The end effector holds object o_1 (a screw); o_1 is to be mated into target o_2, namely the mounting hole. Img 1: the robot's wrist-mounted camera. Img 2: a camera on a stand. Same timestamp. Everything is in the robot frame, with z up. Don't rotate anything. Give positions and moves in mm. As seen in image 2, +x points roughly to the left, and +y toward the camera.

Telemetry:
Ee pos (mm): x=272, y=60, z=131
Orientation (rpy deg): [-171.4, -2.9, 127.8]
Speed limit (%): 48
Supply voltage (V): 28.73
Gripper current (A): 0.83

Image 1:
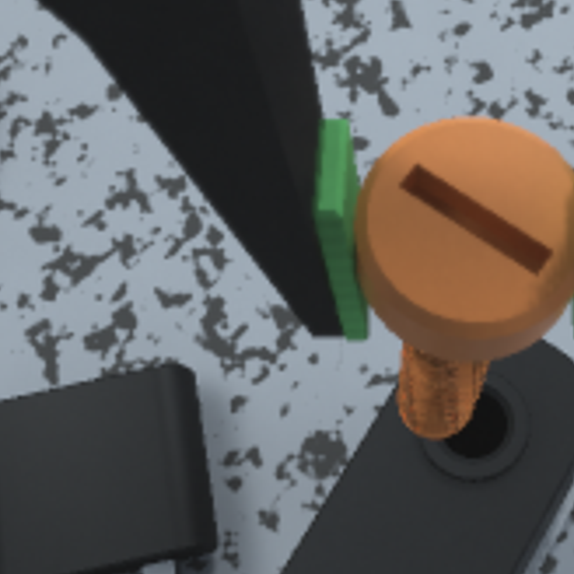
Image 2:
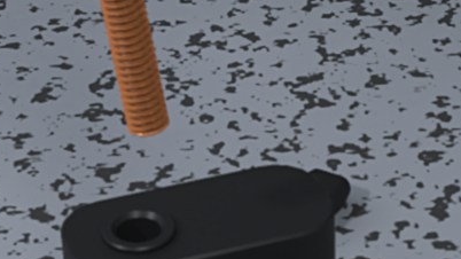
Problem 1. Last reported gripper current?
0.83 A

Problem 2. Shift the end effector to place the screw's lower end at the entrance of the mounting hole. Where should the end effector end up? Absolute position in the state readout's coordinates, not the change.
x=276, y=58, z=103

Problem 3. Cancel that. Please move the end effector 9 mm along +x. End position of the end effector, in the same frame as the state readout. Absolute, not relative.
x=281, y=60, z=131
